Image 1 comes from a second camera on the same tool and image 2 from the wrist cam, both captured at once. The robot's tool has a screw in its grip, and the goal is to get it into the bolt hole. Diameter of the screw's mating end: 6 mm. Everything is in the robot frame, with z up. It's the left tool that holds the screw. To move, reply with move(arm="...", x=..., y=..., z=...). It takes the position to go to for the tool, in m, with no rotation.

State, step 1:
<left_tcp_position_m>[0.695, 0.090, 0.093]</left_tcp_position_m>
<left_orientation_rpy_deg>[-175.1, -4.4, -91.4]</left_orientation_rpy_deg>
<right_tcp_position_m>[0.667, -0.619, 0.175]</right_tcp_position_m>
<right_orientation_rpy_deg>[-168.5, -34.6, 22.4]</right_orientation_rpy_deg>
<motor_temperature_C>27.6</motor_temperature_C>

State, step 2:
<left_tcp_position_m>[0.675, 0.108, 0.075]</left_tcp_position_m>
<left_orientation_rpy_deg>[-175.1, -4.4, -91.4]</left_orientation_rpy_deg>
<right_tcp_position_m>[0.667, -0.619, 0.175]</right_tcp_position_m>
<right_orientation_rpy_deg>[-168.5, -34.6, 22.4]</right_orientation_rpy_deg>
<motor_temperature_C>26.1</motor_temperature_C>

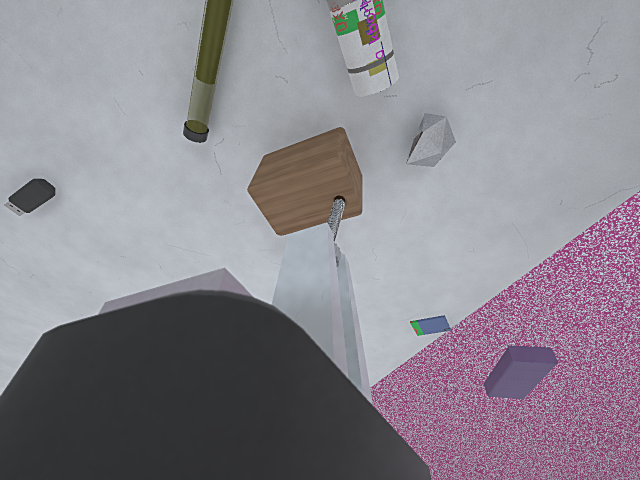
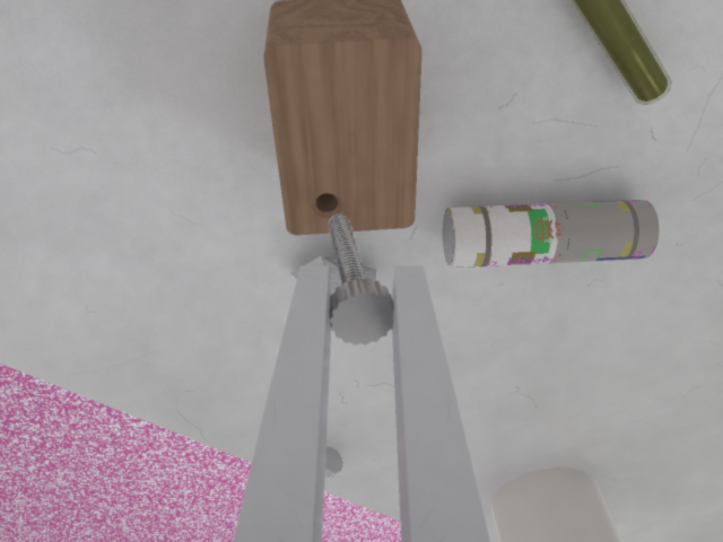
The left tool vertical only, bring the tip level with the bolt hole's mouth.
move(arm="left", x=0.675, y=0.108, z=0.069)
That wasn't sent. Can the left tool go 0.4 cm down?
move(arm="left", x=0.675, y=0.108, z=0.071)
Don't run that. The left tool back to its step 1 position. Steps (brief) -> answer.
Now at [0.675, 0.108, 0.075]
Move by [0.020, -0.018, 0.018]
x: 0.675 + 0.020 = 0.695
y: 0.108 - 0.018 = 0.090
z: 0.075 + 0.018 = 0.093
=> move(arm="left", x=0.695, y=0.090, z=0.093)
